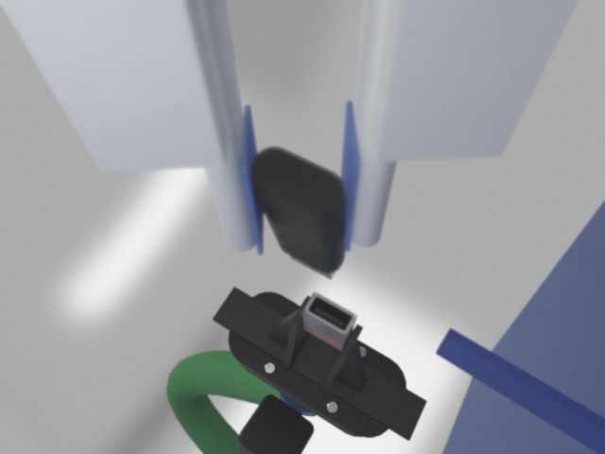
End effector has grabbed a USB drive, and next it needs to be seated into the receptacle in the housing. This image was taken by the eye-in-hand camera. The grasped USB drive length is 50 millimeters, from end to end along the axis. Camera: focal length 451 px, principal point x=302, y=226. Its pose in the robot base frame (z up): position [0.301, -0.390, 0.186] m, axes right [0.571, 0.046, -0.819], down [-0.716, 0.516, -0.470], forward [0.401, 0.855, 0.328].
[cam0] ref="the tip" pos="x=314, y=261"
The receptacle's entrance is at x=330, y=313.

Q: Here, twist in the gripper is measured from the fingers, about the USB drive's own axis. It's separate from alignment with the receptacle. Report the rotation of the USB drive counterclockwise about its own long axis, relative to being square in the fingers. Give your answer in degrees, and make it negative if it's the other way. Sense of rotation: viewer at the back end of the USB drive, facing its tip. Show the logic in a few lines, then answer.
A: Across its tip, its midline runs from x=294, y=251 to x=335, y=272
Square in the fingers, that would run from x=291, y=263 to x=338, y=260
So it's rolled about 31° clockwise
Answer: -31
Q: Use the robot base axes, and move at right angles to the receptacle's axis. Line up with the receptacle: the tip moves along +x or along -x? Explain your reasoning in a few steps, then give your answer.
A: Move right ≈ 5.4 mm, along [0.49, 0.04, -0.87]
Move to the far side ≈ -6.0 mm, along [0.87, -0.09, 0.49]
x: 5.4 × 0.49 + -6.0 × 0.87 = -2.6 mm
Answer: -x
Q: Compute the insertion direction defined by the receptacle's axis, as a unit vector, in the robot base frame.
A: [0.06, 1.00, 0.08]
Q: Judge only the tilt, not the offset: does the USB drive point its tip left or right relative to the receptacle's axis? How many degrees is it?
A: Right, 3 degrees
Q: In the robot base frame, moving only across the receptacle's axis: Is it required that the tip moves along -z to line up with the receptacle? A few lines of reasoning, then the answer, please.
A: Move right ≈ 5.4 mm, along [0.49, 0.04, -0.87]
Move to the far side ≈ -6.0 mm, along [0.87, -0.09, 0.49]
z: 5.4 × -0.87 + -6.0 × 0.49 = -7.6 mm
Answer: Yes
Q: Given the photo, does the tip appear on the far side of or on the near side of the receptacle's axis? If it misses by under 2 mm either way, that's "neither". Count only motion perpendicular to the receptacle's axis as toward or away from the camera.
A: Far side
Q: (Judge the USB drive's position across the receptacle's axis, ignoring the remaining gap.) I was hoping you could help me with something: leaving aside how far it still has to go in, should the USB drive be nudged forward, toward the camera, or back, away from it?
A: forward
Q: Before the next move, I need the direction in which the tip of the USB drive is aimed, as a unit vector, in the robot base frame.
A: [0.20, 0.98, 0.09]
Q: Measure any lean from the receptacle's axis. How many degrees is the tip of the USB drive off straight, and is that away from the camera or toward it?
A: 7°, away from the camera
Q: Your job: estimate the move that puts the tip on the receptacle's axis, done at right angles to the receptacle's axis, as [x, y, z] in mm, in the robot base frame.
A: [-2.5, 0.7, -7.6]
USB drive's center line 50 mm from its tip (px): x=296, y=180
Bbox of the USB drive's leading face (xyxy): [290, 243, 339, 280]
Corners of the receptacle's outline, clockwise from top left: x=316, y=296, x=352, y=316, x=344, y=331, x=307, y=310
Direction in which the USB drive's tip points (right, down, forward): [0.08, 0.32, 0.94]
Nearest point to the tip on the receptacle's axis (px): x=334, y=285
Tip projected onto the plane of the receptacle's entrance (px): x=314, y=293
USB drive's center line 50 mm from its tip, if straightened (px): x=317, y=144
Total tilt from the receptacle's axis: 8 degrees
